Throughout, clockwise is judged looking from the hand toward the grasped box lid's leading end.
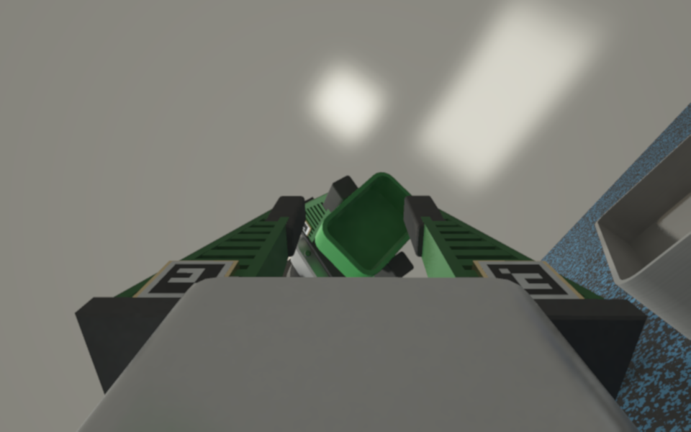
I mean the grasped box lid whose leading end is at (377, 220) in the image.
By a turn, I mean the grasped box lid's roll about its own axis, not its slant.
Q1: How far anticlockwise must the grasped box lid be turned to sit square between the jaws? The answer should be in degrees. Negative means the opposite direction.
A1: 11.3
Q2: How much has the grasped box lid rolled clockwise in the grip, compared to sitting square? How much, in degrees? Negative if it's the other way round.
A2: 11.3
